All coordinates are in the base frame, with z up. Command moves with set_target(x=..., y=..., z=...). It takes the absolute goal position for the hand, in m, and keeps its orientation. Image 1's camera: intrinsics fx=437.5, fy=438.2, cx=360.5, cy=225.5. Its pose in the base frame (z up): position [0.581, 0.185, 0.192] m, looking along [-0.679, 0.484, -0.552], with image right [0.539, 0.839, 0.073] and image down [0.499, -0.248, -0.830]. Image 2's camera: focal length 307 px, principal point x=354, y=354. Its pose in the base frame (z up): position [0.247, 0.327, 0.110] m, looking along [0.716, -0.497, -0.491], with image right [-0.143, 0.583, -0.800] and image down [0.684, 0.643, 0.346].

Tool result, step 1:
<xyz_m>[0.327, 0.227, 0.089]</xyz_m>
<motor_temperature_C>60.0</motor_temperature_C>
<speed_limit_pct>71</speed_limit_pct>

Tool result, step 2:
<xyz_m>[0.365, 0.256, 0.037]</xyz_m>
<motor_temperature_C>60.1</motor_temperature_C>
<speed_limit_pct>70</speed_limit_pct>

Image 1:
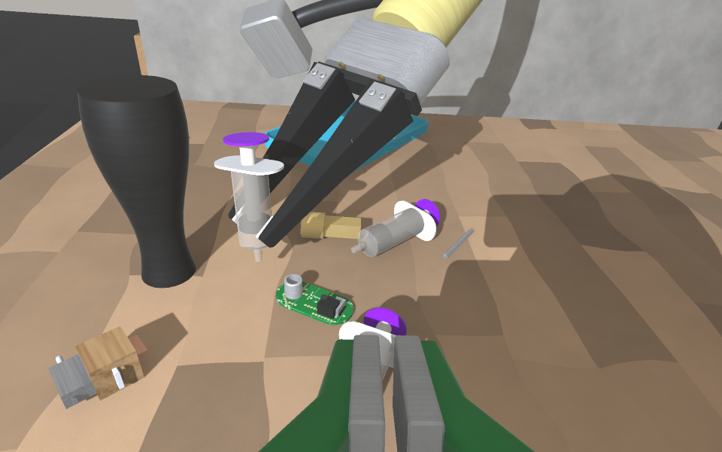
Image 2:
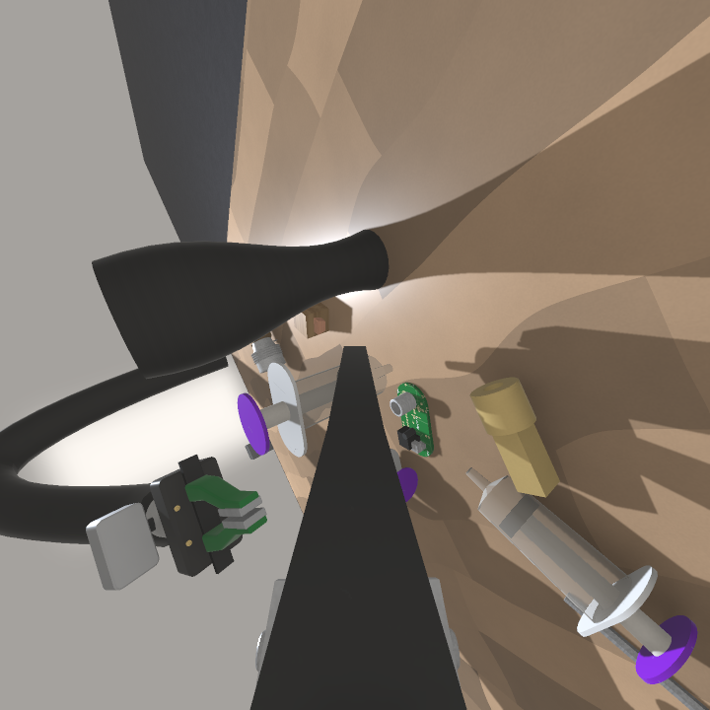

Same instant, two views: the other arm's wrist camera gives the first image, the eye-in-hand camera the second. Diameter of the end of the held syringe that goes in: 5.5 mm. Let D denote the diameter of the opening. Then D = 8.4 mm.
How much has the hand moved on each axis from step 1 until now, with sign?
[0.038, 0.029, -0.052]
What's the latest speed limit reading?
70%
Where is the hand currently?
[0.365, 0.256, 0.037]
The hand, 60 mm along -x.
set_target(x=0.305, y=0.256, z=0.037)
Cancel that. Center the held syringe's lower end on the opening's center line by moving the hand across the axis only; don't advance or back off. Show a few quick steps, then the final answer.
Now at [0.365, 0.256, 0.037]
Move by [0.025, 0.012, 0.000]
x: 0.365 + 0.025 = 0.390
y: 0.256 + 0.012 = 0.268
z: 0.037 + 0.000 = 0.037
=> set_target(x=0.390, y=0.268, z=0.037)
